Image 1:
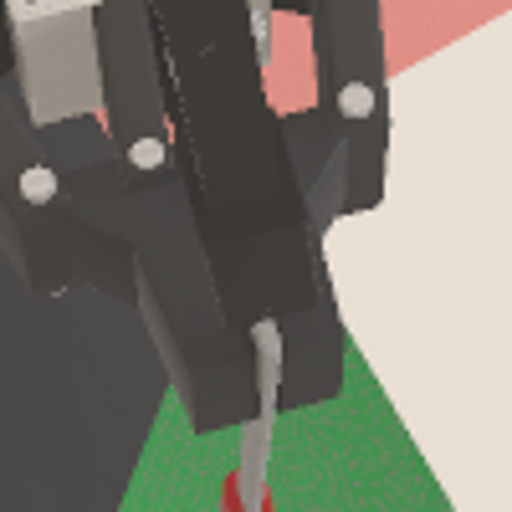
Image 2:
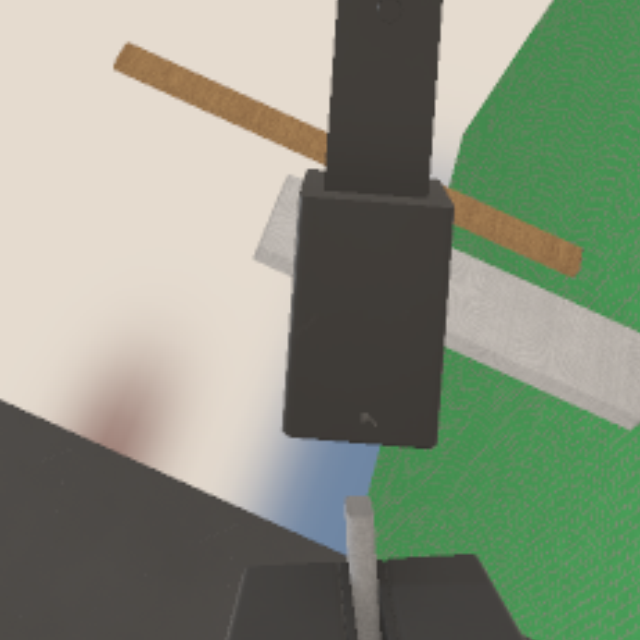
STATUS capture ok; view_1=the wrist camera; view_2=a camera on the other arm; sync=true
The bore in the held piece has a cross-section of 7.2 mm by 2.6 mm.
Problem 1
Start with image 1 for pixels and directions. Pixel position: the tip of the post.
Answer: x=267, y=330
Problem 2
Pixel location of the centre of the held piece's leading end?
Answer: x=257, y=262
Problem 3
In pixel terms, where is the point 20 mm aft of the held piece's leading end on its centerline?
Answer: x=236, y=166
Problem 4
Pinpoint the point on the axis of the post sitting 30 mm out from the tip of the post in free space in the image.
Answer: x=280, y=219
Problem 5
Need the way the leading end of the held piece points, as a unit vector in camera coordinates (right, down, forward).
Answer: [0.18, 0.40, 0.90]
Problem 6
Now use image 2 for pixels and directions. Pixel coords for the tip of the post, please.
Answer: x=358, y=505
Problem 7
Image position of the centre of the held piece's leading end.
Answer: x=358, y=408
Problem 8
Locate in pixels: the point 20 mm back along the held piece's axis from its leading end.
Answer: x=376, y=166
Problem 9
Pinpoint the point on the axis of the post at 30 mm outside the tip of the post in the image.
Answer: x=340, y=155
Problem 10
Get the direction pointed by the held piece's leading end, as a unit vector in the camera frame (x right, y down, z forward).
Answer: [-0.07, 1.00, 0.01]
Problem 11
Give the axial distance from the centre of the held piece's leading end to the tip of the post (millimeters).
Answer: 9
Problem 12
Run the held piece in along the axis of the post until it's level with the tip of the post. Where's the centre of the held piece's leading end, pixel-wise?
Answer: x=364, y=523
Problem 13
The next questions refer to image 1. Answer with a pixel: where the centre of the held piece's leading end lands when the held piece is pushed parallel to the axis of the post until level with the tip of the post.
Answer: x=254, y=294
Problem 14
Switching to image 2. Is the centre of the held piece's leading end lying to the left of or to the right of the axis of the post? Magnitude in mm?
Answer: 0 mm
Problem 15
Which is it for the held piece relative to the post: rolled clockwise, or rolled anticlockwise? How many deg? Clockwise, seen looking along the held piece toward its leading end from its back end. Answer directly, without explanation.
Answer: 3° clockwise
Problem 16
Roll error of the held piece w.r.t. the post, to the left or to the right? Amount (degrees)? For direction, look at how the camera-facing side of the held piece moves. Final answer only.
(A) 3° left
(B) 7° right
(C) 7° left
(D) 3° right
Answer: A
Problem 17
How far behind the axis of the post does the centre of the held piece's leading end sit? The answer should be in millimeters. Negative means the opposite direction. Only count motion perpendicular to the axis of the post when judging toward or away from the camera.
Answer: -5
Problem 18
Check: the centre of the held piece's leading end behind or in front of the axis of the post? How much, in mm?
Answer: 5 mm in front
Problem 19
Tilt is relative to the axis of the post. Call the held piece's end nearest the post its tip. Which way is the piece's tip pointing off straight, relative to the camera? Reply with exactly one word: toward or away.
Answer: away
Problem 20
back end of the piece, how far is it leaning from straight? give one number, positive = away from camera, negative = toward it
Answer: -8°
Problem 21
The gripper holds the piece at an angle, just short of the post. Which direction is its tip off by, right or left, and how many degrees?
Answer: Left, 7 degrees
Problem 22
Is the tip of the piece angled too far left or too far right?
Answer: Too far left
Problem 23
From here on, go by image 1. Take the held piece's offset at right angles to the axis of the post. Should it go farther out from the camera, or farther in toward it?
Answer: Farther in toward the camera, 5 mm.
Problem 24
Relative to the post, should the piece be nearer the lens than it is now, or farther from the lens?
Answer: Nearer
